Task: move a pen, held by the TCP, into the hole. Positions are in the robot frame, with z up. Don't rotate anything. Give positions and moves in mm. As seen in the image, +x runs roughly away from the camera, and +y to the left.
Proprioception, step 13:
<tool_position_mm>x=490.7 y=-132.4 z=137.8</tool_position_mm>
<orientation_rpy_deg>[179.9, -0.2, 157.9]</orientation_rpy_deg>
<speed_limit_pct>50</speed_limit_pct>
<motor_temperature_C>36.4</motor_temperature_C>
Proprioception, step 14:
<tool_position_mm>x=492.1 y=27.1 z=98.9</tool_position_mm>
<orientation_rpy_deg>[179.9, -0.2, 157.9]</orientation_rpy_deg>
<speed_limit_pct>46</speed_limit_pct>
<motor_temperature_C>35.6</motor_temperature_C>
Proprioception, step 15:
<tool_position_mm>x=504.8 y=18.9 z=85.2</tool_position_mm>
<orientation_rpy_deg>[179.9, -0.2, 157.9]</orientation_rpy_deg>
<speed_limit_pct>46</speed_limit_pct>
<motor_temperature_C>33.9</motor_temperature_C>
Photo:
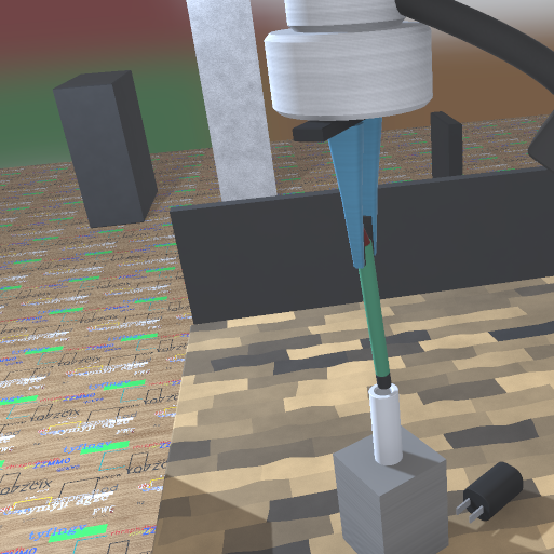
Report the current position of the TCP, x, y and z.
x=504.8 y=18.9 z=85.2

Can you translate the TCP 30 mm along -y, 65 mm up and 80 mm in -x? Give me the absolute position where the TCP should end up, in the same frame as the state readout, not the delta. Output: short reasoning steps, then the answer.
Now at x=504.8 y=18.9 z=85.2
Move by x=-80.0 y=-30.0 z=65.0
x: 504.8 - 80.0 = 424.8
y: 18.9 - 30.0 = -11.1
z: 85.2 + 65.0 = 150.2
Answer: x=424.8 y=-11.1 z=150.2
